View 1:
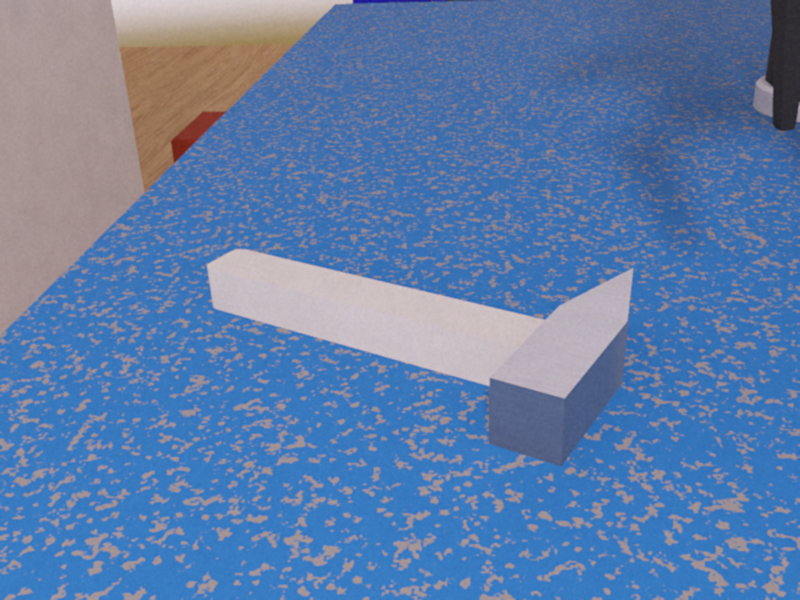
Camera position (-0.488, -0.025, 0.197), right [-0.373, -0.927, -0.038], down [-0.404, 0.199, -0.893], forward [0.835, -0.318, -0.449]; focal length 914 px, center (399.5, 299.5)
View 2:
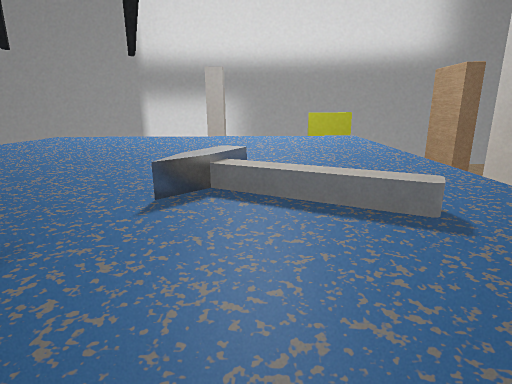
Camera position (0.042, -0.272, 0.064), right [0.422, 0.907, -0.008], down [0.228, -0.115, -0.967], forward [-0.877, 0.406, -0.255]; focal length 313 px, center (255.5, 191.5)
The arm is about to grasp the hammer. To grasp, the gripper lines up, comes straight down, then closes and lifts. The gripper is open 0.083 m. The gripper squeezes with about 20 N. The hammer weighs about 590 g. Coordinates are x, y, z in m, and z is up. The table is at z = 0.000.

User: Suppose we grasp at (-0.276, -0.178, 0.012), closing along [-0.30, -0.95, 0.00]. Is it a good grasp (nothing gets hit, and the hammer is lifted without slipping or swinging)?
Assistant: No
